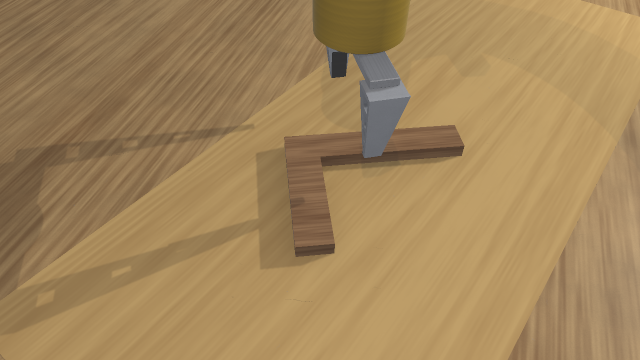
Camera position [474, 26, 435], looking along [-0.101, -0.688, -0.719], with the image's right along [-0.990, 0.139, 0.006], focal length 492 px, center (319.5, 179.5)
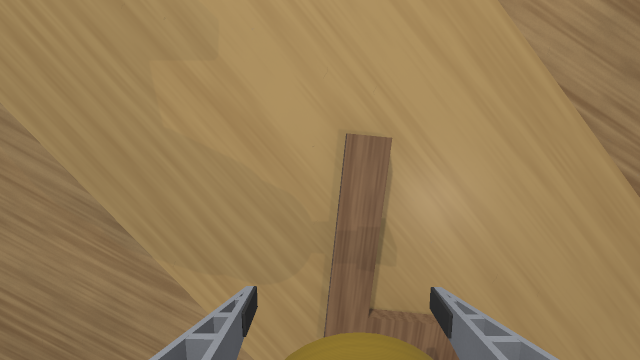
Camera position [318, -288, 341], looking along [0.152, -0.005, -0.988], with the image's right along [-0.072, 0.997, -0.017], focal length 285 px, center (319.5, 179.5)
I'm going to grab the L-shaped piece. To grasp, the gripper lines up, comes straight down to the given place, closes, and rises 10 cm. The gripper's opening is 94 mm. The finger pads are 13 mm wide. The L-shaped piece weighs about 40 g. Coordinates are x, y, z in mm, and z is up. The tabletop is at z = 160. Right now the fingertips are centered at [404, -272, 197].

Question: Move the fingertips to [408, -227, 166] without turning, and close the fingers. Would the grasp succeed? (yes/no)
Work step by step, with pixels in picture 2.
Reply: Open fingertips: [337, 280] and [481, 281]
Their height above the table: 6 mm
Way in: a finger hits the L-shaped piece at [335, 293].
Answer: no

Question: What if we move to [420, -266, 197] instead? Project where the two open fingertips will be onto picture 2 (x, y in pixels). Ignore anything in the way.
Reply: [266, 323] and [436, 324]
